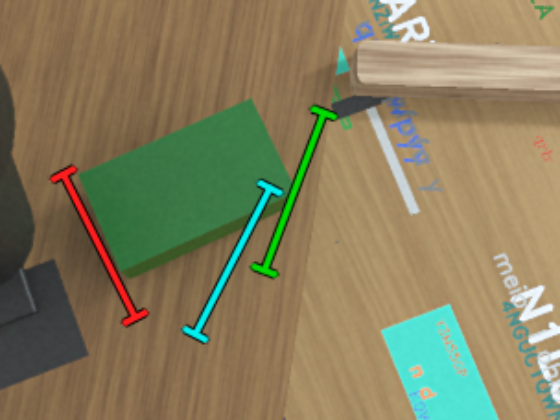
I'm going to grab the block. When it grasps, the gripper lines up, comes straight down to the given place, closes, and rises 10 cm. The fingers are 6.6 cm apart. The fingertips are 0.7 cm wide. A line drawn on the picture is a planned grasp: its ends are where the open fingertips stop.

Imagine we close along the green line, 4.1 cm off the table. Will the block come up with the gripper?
No.
